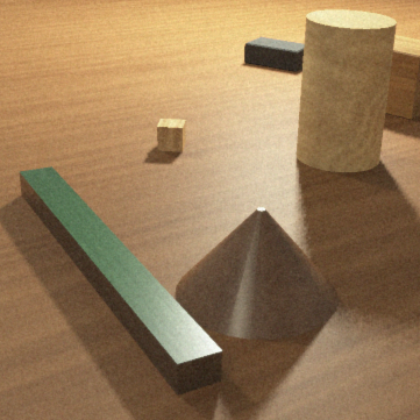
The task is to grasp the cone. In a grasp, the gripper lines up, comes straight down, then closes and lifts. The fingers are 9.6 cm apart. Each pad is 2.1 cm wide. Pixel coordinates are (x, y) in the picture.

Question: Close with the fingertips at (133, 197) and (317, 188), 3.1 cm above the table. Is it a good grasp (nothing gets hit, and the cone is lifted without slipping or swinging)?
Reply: No
